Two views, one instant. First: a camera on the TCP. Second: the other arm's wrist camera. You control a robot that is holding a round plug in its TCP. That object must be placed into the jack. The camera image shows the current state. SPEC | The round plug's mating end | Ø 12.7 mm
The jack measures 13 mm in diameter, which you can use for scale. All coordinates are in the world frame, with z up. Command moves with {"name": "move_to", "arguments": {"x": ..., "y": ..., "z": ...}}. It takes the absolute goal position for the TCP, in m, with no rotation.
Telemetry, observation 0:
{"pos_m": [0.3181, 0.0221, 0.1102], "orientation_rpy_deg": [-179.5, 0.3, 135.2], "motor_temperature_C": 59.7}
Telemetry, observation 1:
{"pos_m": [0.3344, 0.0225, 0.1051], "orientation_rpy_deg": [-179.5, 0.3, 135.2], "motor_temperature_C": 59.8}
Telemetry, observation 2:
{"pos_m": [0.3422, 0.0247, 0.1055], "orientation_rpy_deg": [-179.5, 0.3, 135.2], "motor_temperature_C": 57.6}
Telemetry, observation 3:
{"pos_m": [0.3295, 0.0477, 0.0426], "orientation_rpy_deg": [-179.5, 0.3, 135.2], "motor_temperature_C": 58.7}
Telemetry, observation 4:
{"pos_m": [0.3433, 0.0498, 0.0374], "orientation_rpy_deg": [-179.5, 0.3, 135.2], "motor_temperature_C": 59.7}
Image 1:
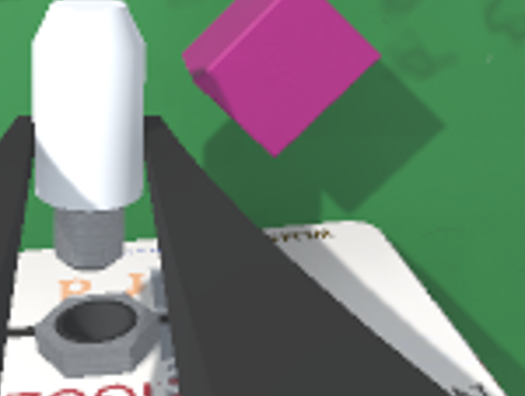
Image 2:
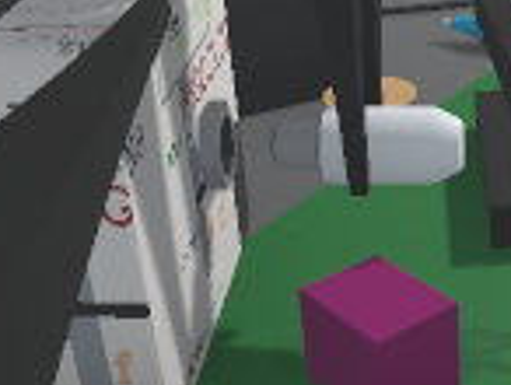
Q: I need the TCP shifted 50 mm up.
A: {"name": "move_to", "arguments": {"x": 0.3433, "y": 0.0498, "z": 0.0874}}

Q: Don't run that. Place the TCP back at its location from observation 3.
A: {"name": "move_to", "arguments": {"x": 0.3295, "y": 0.0477, "z": 0.0426}}

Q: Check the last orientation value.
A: [-179.5, 0.3, 135.2]
